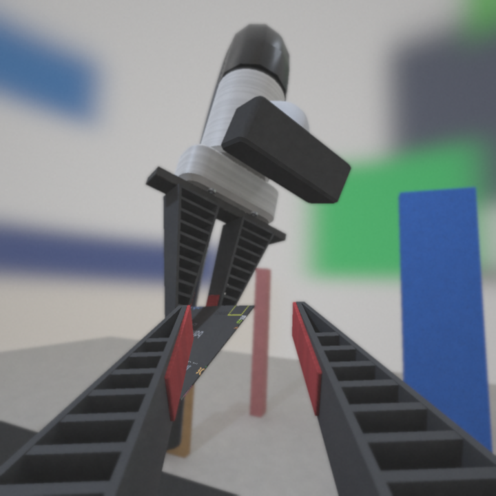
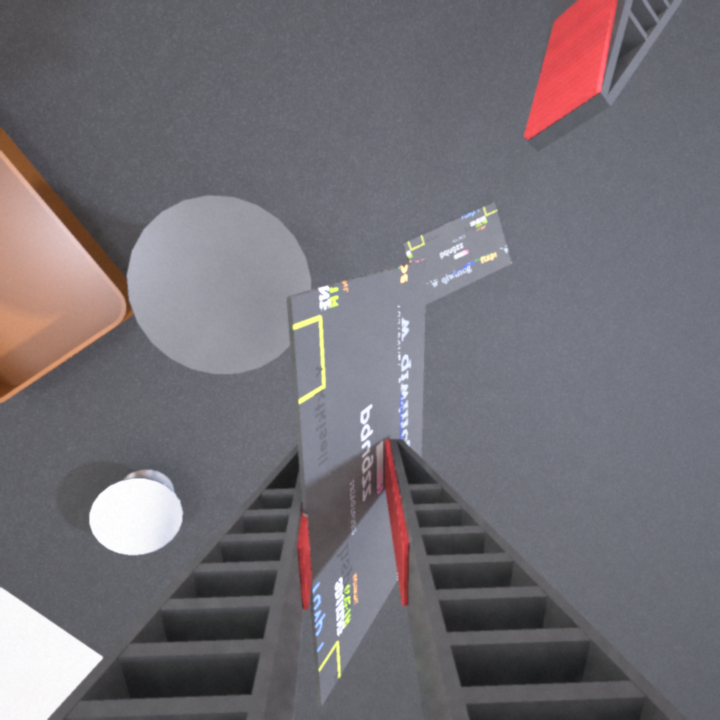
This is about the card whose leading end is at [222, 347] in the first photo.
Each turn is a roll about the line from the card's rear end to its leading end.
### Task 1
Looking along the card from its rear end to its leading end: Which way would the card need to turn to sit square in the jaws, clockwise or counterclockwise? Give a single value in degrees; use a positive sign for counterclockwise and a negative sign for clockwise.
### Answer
-31

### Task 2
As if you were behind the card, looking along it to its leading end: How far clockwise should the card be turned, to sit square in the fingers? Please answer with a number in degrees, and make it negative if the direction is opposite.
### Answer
31
